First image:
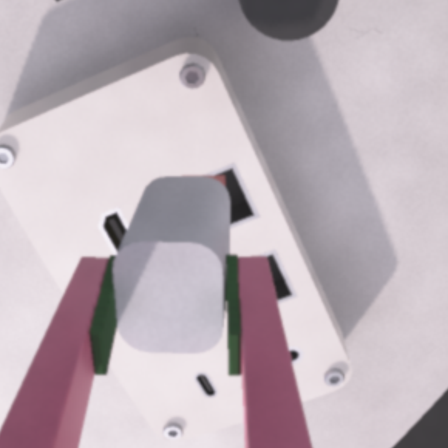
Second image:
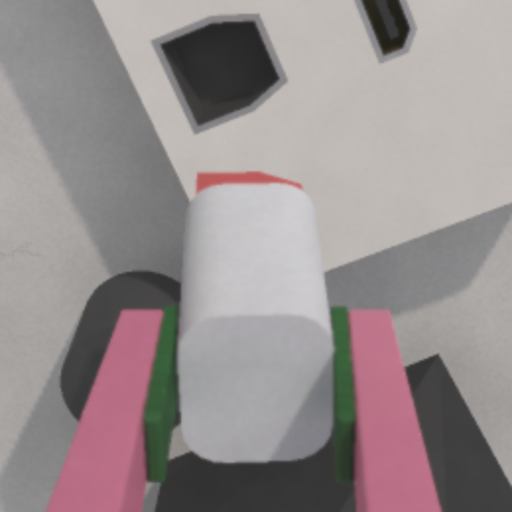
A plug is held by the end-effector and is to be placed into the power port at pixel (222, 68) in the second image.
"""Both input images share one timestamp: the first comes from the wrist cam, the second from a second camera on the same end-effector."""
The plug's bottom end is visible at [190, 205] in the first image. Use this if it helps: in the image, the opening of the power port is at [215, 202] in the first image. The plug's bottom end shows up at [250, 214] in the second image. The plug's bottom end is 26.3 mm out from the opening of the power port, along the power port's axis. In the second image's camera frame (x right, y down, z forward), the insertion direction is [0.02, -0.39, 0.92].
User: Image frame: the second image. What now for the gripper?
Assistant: Tilt the plug's back end 4.8° left and 5.1° toward the camera, pivoting on its tip. Twist it 22.6° counterclockwise, as seen from its back end. Move the plug 7.5 mm left and 11.5 mm toward the camera. Then push it straight in.
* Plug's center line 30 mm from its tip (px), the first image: [175, 272]
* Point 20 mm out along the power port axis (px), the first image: [217, 244]
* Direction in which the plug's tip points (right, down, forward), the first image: [0.05, -0.20, 0.98]
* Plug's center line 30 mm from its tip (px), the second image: [254, 341]
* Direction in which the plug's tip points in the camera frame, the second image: [-0.05, -0.48, 0.88]
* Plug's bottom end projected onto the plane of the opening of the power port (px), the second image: [258, 149]
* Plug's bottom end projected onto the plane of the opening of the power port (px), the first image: [192, 154]
